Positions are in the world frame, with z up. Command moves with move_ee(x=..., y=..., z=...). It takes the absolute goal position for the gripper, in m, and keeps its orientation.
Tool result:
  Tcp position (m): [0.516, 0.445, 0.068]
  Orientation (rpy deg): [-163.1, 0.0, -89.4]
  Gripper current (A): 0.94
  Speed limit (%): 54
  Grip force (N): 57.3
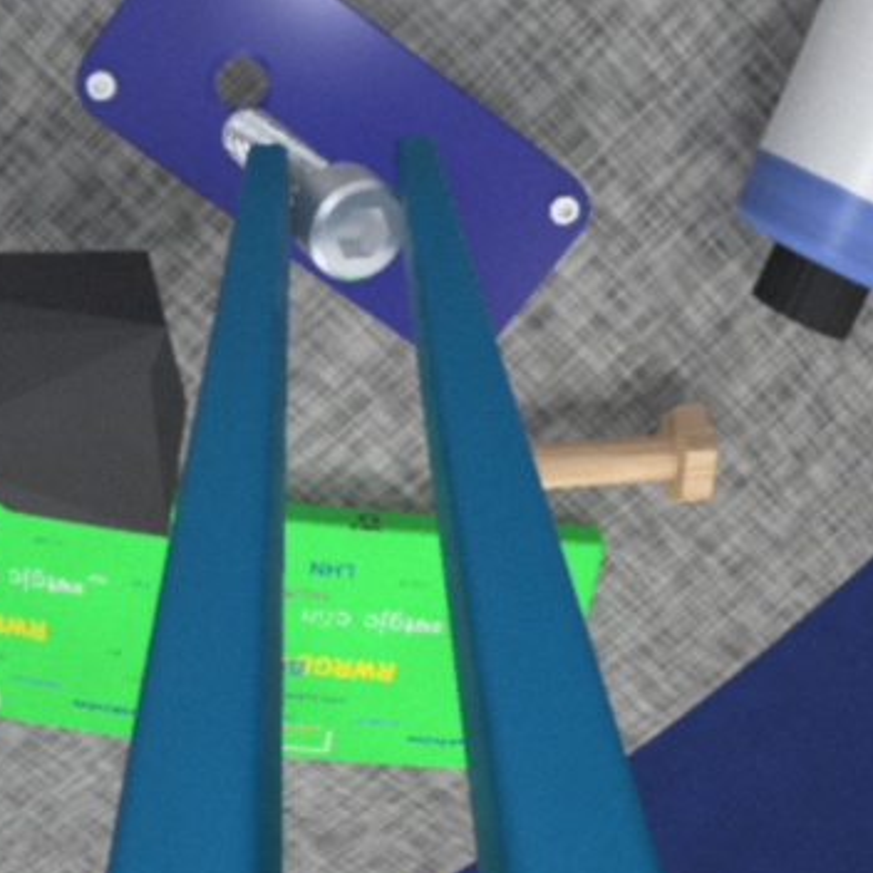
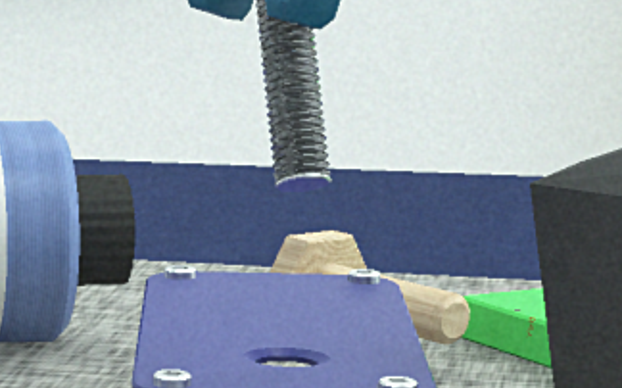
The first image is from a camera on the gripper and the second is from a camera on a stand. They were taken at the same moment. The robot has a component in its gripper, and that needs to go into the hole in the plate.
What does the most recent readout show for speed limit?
54%
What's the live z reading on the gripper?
0.068 m
